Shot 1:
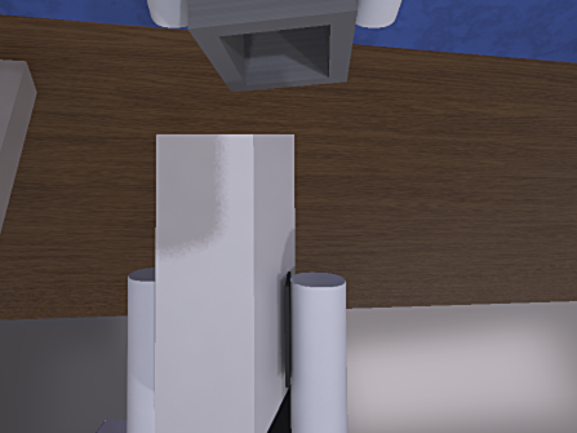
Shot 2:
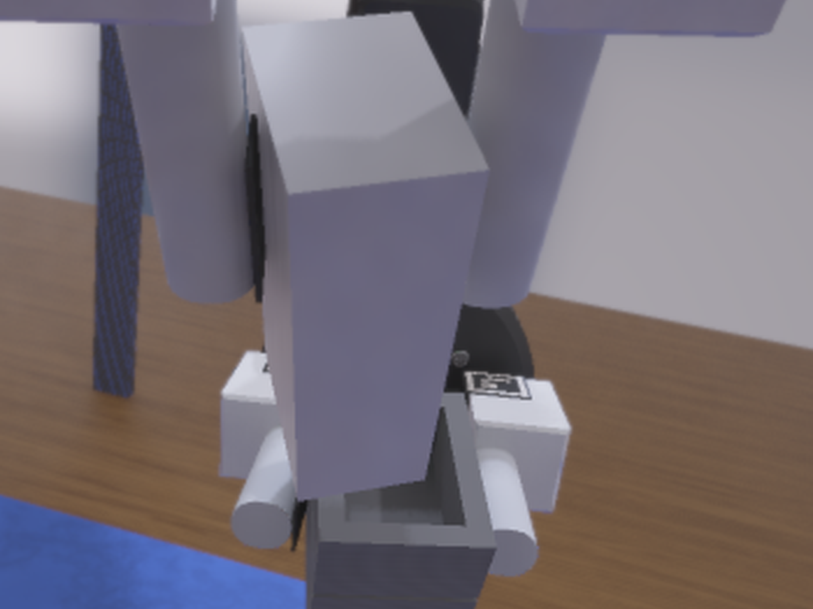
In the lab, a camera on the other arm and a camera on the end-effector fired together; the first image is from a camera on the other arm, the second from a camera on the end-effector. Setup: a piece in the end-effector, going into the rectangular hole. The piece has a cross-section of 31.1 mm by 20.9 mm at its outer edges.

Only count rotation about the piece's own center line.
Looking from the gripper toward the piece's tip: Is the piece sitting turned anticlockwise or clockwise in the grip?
anticlockwise

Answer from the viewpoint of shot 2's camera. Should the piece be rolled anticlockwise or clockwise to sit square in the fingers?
clockwise

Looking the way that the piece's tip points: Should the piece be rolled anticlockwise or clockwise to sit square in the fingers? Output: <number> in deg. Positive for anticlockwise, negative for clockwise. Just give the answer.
-12

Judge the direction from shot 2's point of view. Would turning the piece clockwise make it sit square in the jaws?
yes
